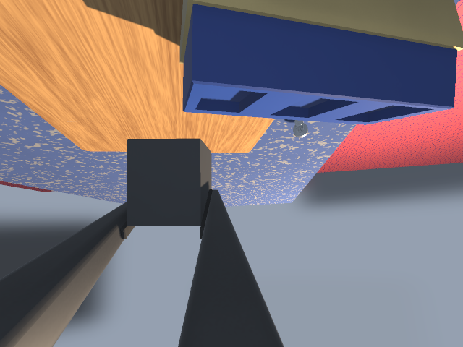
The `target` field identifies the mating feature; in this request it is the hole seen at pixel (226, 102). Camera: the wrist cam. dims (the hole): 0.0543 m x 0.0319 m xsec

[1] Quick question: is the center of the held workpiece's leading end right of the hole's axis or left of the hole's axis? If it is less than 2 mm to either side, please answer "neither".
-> left
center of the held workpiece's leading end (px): [177, 146]
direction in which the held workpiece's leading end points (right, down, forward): [-0.01, -1.00, 0.02]
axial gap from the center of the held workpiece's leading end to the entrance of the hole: 29 mm

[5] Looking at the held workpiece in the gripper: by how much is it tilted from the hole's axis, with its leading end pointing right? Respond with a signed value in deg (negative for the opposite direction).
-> -1

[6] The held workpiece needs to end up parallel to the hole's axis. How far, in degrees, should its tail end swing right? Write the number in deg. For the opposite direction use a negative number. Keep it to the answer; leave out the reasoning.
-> -1

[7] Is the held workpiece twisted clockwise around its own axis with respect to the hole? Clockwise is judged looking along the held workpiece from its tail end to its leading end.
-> no

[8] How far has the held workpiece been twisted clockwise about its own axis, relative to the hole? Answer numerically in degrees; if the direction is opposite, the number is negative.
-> -14

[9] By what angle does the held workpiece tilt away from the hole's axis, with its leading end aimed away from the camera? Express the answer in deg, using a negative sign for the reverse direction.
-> 3

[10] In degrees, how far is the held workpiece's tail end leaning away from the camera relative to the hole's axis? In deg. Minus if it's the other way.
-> -3

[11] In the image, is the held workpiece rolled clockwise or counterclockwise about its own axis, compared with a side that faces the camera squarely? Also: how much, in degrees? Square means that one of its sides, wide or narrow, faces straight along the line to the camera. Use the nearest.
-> counterclockwise, 12 degrees
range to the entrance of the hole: 16.1 cm
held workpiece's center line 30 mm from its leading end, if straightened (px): [176, 206]
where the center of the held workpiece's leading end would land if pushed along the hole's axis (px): [178, 87]

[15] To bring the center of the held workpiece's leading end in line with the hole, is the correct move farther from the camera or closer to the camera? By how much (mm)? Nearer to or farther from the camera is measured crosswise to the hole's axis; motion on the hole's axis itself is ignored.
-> Can't tell exactly from this view: somewhere between 23 mm farther and 34 mm farther. I'd look again from closer, or from another side.
